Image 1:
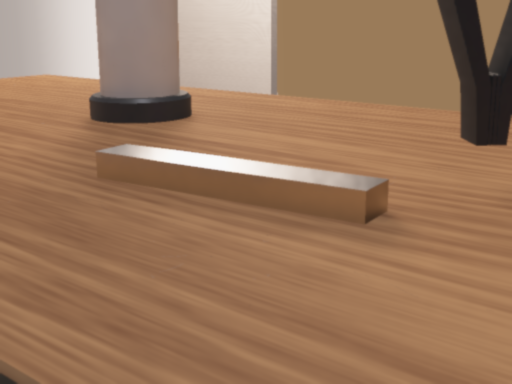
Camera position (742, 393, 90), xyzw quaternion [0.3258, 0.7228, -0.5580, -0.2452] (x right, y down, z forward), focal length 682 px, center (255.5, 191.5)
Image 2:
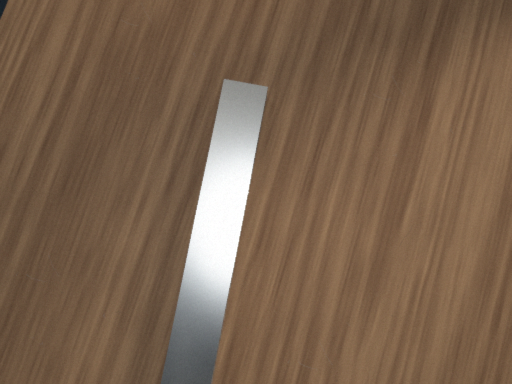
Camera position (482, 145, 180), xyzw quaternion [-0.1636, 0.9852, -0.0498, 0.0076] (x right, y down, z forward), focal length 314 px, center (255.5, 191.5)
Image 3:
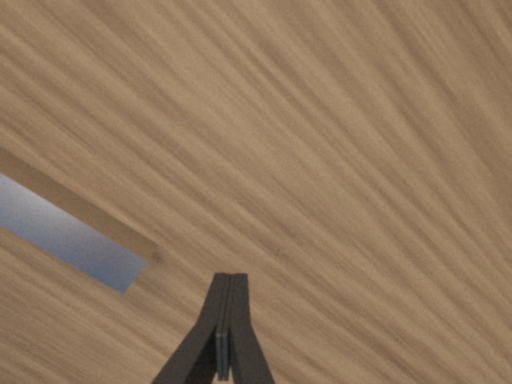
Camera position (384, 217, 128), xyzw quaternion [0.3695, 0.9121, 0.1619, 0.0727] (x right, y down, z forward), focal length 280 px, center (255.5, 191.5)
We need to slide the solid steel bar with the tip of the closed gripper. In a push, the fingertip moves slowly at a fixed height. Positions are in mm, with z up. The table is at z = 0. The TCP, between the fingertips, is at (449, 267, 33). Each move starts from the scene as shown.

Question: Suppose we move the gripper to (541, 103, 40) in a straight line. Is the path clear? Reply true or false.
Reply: true

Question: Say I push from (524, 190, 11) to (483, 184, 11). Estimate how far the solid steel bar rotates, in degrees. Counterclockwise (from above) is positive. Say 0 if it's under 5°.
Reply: 24

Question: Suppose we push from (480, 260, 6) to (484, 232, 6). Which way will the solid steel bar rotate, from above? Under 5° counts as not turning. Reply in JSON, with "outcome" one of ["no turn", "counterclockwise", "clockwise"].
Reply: {"outcome": "no turn"}

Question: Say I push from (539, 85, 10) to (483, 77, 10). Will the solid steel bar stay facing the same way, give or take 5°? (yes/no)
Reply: no

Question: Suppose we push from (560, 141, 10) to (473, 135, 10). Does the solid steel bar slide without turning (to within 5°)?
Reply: No
